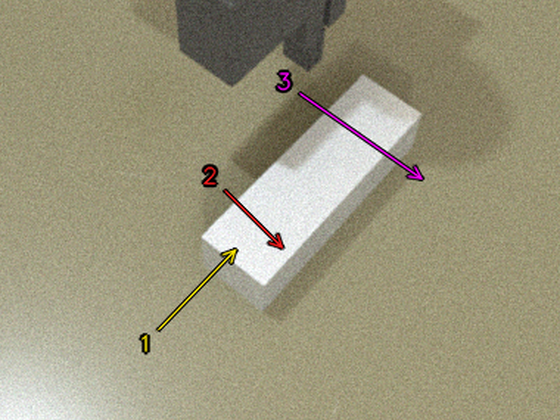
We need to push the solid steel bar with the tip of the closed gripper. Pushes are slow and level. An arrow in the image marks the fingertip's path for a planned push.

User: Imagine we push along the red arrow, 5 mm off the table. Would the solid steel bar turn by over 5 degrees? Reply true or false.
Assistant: true
